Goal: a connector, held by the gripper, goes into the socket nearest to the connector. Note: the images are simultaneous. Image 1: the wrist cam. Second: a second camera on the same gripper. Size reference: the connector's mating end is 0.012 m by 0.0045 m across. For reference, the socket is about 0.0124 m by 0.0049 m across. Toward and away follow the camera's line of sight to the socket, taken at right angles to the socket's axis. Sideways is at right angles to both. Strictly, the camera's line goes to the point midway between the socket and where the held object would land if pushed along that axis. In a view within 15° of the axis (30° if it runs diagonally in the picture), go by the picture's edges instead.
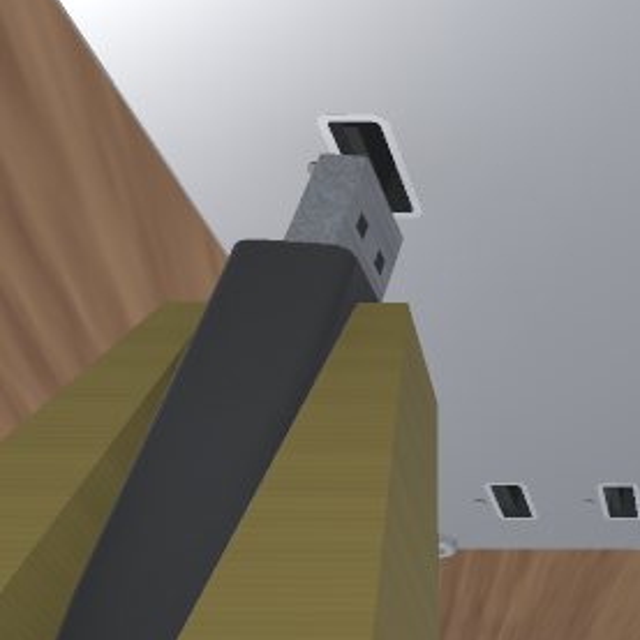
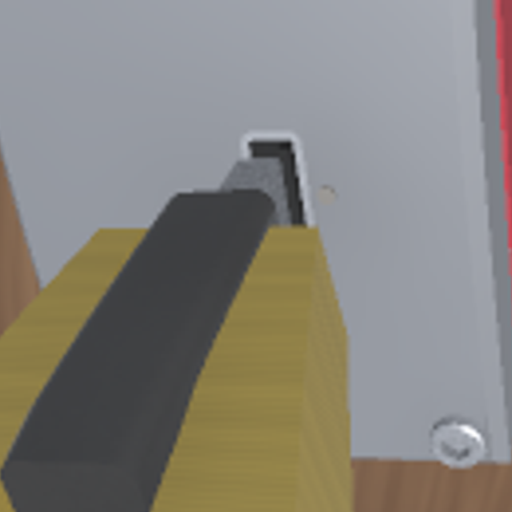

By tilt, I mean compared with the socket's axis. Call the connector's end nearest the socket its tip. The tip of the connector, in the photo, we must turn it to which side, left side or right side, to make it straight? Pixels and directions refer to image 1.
left
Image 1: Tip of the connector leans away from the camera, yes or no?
No
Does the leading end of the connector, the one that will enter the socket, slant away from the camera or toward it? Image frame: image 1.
toward
